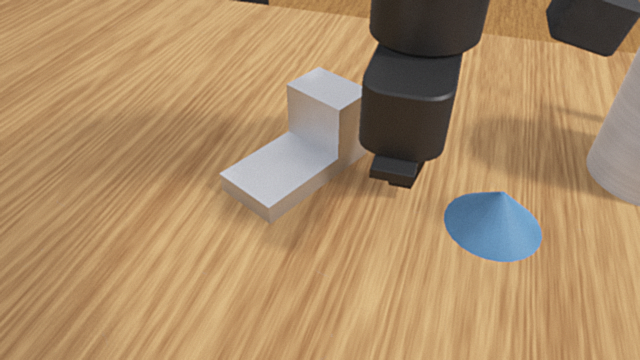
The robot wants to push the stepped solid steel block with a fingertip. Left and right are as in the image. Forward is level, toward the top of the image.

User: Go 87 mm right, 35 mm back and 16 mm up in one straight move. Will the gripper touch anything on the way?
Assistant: Yes
